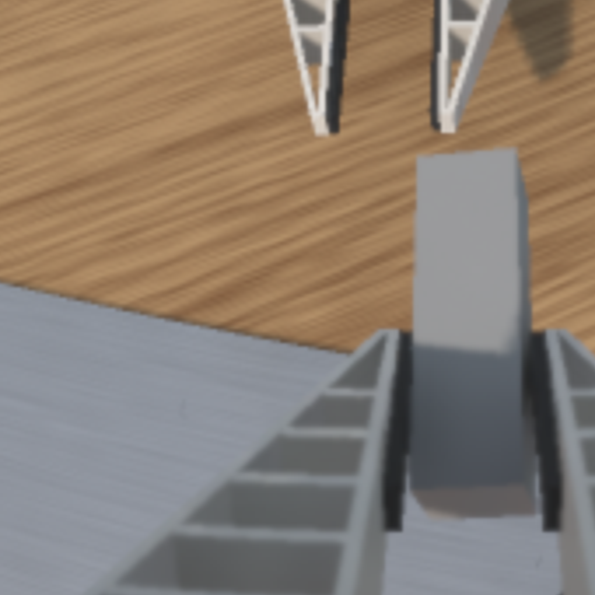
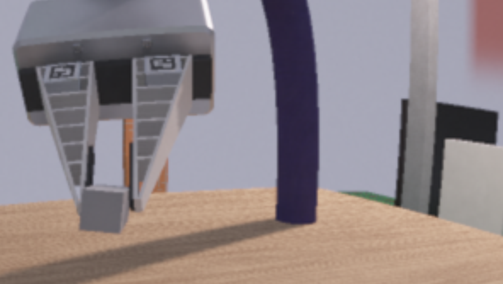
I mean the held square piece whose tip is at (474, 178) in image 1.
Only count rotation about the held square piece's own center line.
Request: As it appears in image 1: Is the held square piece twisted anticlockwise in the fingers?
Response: Yes

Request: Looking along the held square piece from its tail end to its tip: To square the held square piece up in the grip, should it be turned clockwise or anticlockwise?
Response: Clockwise

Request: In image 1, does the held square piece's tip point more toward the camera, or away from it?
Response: Away

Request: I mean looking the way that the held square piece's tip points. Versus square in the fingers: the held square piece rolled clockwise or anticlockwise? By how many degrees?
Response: Anticlockwise, 9 deg
